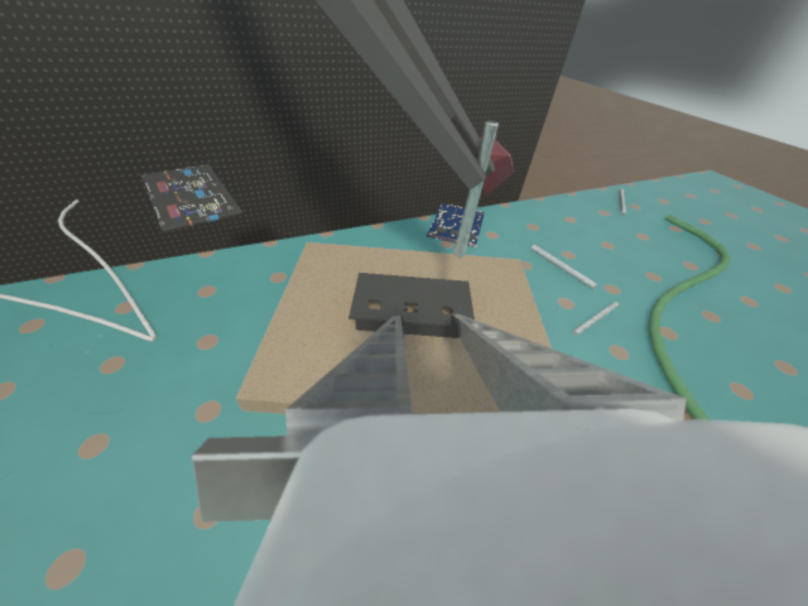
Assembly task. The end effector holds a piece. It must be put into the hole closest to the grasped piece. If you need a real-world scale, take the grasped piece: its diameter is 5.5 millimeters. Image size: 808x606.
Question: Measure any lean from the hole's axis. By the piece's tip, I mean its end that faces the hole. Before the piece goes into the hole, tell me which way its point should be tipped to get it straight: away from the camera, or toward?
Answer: Away

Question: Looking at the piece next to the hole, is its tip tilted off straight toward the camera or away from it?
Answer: Its tip is tilted off toward the camera.
